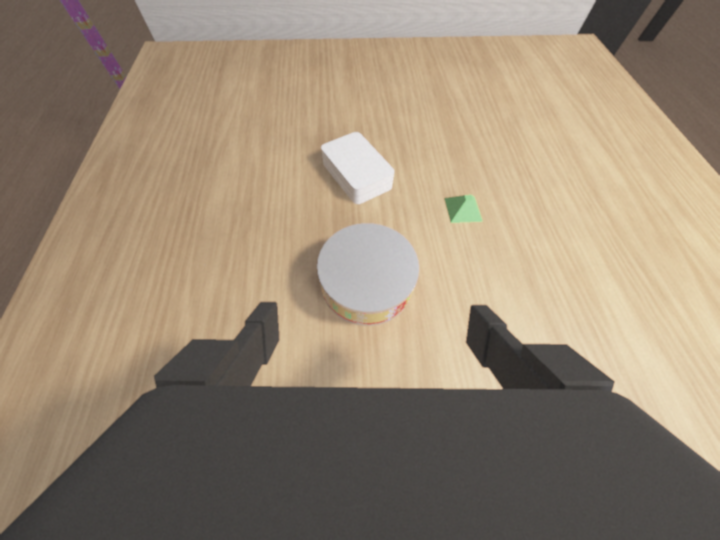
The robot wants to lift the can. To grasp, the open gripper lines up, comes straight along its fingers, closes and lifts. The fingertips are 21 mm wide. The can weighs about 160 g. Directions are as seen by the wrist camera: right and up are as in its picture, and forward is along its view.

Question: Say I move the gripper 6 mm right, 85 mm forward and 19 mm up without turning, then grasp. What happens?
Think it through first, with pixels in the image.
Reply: Open fingertips: (313, 280) and (438, 282)
Their height above the table: 28 mm
Way in: clear.
The fingers overlap it by 21 mm from their tips.
Width at the pads: 83 mm
Once gripped, the pads press on it about 15° from head-on.
Weight: about 160 g
Center of mass: (367, 273)
The pads can hold that.
Answer: It's held firmly, and lifts cleanly.

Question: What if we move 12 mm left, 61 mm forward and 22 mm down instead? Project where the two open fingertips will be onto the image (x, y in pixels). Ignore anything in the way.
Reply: (284, 336) and (422, 338)

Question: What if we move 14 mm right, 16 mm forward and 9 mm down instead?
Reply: (309, 332) and (481, 334)
